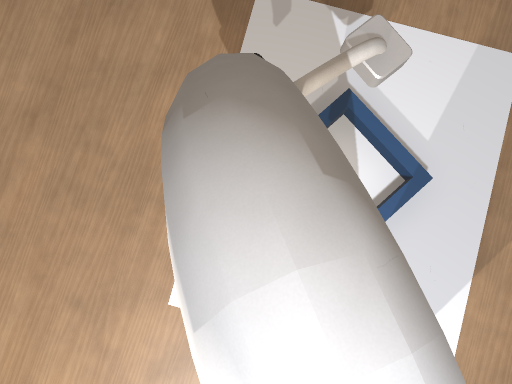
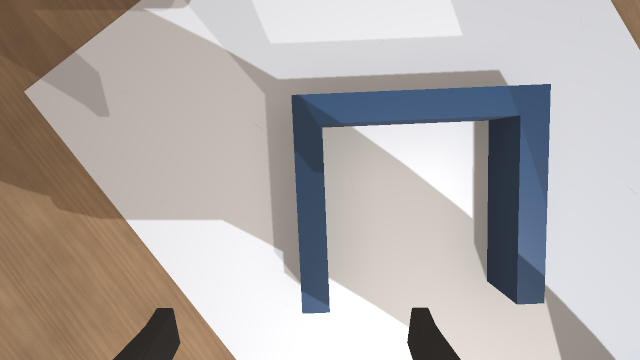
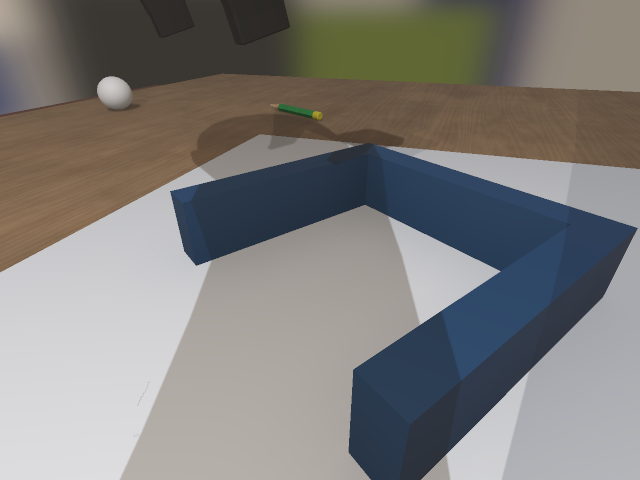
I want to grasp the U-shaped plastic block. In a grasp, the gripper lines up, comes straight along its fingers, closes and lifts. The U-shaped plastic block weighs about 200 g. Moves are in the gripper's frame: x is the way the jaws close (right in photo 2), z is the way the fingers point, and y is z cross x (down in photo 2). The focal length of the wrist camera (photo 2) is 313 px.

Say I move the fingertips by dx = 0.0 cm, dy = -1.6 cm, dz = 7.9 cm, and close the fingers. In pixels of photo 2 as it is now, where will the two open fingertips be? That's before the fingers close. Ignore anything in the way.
(226, 205) and (376, 204)

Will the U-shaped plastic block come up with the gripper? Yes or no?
Yes

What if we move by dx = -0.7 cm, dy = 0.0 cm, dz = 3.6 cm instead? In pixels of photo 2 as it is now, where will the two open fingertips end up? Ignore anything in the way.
(193, 269) and (375, 269)

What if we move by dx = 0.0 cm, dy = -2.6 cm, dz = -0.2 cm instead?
(164, 274) and (417, 274)

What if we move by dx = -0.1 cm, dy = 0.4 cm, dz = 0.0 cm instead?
(176, 333) and (405, 333)
